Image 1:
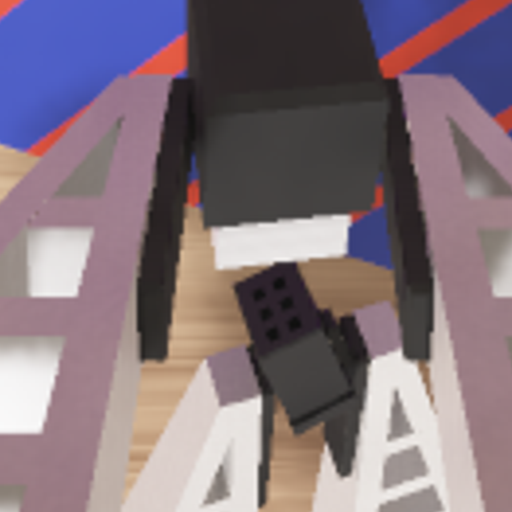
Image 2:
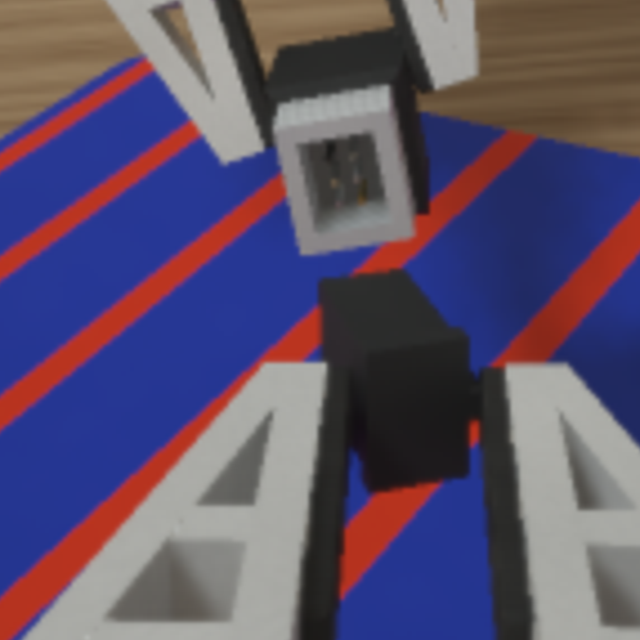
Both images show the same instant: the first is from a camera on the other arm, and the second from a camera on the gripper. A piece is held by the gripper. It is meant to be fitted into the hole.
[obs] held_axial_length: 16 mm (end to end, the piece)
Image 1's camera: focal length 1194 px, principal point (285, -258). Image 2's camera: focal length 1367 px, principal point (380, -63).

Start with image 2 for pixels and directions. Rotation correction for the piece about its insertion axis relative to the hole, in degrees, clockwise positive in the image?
-10
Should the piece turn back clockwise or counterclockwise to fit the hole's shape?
counterclockwise
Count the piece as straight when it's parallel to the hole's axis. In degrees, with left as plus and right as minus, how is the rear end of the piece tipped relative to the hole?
-18°
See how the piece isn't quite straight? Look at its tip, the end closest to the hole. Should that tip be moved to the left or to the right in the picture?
Right
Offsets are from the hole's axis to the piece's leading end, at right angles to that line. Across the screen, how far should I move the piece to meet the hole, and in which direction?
2.9 mm to the left
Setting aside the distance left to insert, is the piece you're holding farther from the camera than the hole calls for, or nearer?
Farther
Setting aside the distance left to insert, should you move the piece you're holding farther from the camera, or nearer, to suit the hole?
Nearer
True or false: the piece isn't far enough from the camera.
False
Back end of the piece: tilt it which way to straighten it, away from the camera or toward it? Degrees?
Away from the camera, 6°
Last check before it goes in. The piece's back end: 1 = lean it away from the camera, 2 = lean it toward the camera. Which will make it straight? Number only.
1
